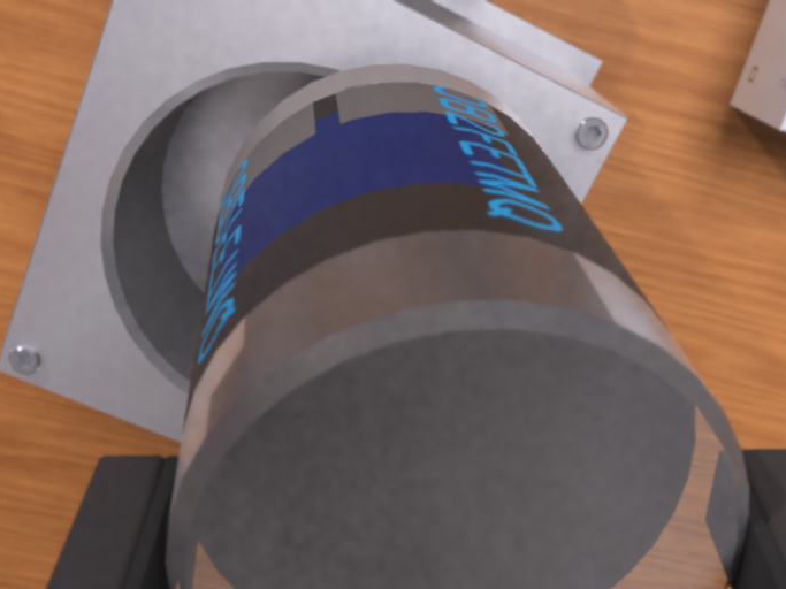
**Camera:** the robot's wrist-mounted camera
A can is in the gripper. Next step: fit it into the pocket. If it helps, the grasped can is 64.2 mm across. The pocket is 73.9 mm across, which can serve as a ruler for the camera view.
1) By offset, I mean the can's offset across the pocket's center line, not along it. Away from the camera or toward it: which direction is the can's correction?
Away from the camera.

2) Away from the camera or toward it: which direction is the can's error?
Toward the camera.

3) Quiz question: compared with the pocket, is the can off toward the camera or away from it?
Toward it

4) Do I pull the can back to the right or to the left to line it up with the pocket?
left

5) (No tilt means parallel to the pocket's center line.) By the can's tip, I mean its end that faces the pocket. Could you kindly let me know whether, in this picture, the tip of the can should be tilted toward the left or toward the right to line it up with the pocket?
The tip should be tilted toward the right.

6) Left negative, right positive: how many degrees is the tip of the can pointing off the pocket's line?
-7°

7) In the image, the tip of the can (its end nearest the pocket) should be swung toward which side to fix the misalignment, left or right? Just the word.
right

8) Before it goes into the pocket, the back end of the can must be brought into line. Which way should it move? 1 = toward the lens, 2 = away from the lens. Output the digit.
1
